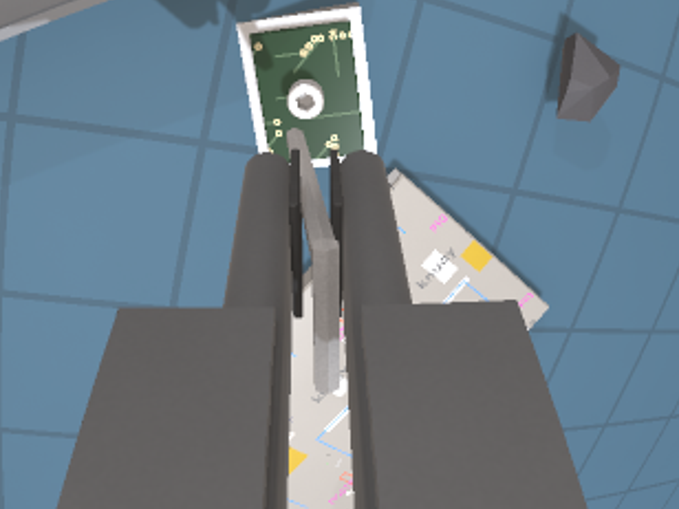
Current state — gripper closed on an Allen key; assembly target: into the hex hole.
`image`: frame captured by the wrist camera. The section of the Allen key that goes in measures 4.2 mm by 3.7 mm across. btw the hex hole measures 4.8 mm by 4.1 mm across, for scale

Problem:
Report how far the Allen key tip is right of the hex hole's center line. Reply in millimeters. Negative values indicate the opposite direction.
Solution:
-1.9
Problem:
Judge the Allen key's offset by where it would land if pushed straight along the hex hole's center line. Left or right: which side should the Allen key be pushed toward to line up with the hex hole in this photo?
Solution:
right
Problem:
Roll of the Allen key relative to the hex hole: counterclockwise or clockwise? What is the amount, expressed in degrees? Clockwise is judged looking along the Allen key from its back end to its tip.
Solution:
Hard to tell from this view: somewhere between 29.0° clockwise and 3.0° counterclockwise. I'd look again from closer, or from another side.
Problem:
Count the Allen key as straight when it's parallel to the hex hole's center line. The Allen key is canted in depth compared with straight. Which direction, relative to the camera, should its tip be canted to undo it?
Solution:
Toward the camera
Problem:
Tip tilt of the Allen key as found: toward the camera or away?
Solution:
As found, the tip is tilted 3.9° away from the camera.
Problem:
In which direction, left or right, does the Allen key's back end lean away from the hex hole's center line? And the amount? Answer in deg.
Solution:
5.5° right
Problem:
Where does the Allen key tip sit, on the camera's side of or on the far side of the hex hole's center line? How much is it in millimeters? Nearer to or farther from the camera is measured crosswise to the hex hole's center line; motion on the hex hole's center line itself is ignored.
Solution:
3.0 mm to the far side
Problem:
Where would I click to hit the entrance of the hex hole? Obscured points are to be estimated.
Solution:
(305, 102)
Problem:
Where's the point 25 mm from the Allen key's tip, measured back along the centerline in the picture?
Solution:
(303, 171)
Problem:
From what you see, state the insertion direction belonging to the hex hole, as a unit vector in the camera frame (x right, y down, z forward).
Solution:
[0.03, -0.44, 0.90]
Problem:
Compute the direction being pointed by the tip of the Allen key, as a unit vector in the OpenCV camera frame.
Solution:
[-0.07, -0.38, 0.92]
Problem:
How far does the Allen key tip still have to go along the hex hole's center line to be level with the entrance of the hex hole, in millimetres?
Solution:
17.5 mm
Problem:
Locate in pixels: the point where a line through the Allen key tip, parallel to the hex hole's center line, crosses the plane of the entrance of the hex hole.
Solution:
(297, 113)
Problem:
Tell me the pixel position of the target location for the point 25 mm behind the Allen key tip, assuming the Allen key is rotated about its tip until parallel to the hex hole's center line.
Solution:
(290, 178)
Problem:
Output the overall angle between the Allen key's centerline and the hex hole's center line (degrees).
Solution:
6.7
